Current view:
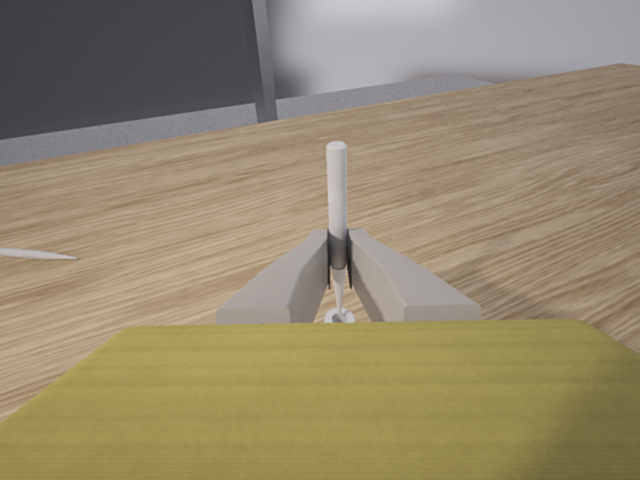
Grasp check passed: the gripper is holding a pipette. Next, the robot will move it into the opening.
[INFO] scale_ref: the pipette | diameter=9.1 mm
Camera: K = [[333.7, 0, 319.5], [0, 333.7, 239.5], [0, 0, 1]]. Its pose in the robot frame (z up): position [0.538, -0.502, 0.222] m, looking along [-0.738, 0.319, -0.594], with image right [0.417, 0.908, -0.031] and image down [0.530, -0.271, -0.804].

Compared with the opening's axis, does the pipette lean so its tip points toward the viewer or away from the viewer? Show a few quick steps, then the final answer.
Tip at (339, 313)
50 mm back along its center line: (338, 249)
If it were straight, that would be at (339, 250)
The difference has a component of 1.9 px away from the viewer
At about 1.16 px/mm, that's 1.9 / 1.16 = 1.6 mm
Its upper end leans asin(1.6 / 50) = 2° that way, so its tip points toward the viewer
Answer: Toward
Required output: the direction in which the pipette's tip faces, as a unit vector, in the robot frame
[0.04, 0.00, -1.00]
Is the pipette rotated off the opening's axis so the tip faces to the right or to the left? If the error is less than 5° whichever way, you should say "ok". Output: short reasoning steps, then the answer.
Tip at (339, 313)
50 mm back along its center line: (338, 249)
If it were straight, that would be at (339, 250)
The difference has a component of 1.5 px to the left
At about 1.87 px/mm, that's 1.5 / 1.87 = 0.8 mm
Its upper end leans asin(0.8 / 50) = 1° that way, so its tip points to the right
Answer: ok
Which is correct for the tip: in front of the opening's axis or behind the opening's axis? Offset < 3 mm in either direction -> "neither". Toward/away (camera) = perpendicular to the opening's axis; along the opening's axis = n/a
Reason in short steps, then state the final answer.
Tip at (339, 313), opening at (339, 318)
Gap along the axis ≈ 3.0 mm
Pushed straight in, it lands at (339, 317)
Its miss has a component of 1.4 px away from the viewer
Scale that way ≈ 1.25 px/mm
Offset = 1.4 / 1.25 = 1.1 mm
Answer: neither
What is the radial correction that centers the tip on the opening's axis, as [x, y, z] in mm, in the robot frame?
[1.0, -0.5, 0.0]
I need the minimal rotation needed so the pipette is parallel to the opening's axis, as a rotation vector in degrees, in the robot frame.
[0, 2, 0]
